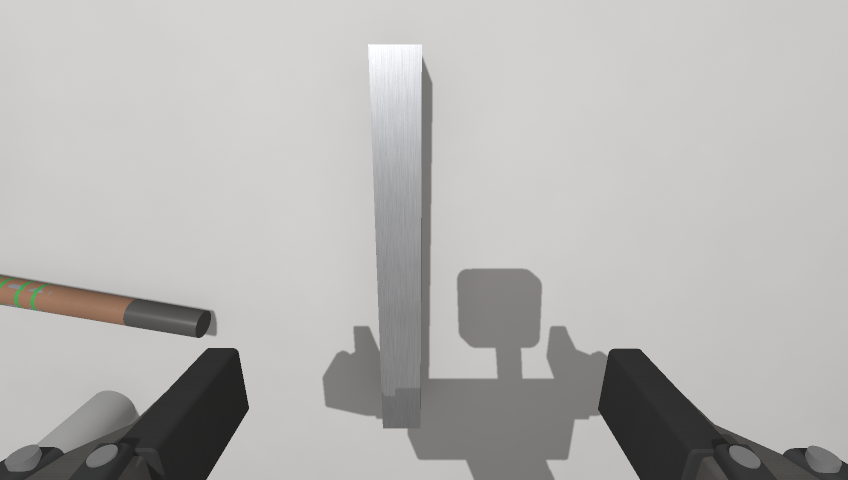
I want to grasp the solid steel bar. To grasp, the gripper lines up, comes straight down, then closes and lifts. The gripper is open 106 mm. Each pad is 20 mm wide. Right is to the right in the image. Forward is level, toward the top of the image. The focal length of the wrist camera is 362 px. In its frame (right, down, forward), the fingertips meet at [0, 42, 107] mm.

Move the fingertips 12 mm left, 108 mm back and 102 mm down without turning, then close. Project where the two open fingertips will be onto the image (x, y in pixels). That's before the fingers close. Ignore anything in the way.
[324, 410] and [485, 410]

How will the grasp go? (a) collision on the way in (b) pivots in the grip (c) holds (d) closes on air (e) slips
b

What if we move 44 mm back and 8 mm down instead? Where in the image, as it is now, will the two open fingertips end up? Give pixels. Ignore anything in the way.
[275, 466] and [572, 467]

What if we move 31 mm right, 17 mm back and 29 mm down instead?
[366, 363] and [640, 364]

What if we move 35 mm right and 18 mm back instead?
[366, 428] and [706, 429]

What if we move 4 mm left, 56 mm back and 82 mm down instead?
[321, 363] and [511, 364]

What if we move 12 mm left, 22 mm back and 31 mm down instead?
[260, 371] and [527, 372]

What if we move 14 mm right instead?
[292, 379] and [650, 380]

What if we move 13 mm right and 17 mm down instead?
[305, 345] and [617, 346]

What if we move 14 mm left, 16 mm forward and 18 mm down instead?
[221, 301] and [542, 301]
